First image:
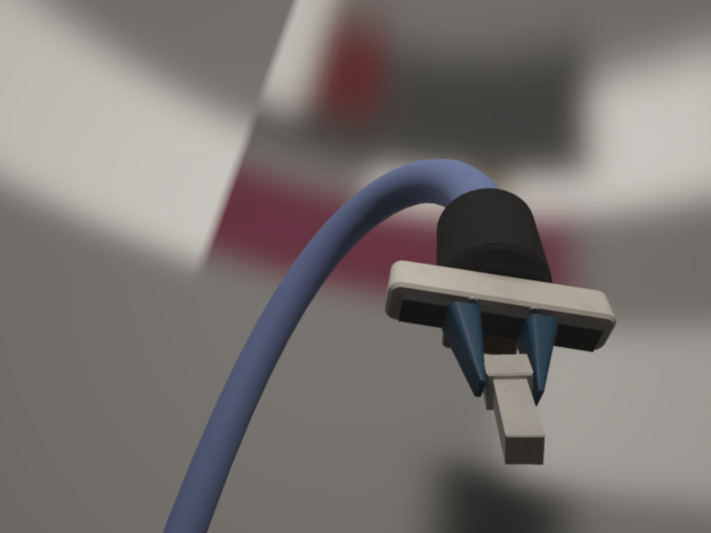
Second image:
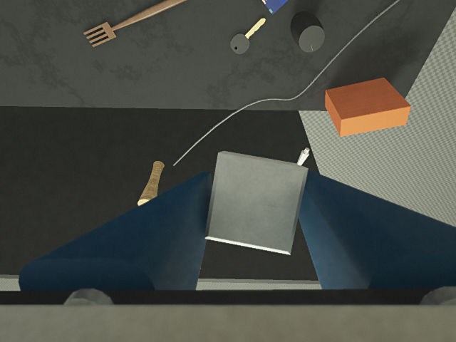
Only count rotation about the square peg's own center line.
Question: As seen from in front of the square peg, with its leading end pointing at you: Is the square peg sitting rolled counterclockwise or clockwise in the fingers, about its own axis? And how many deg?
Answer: counterclockwise, 13°
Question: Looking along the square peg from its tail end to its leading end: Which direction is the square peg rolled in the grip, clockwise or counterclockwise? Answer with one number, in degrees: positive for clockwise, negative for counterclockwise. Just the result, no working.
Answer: +13
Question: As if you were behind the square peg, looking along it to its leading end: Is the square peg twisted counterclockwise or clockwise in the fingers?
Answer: clockwise
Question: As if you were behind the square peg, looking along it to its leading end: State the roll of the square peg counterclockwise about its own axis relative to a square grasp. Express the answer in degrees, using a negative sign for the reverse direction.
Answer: -13
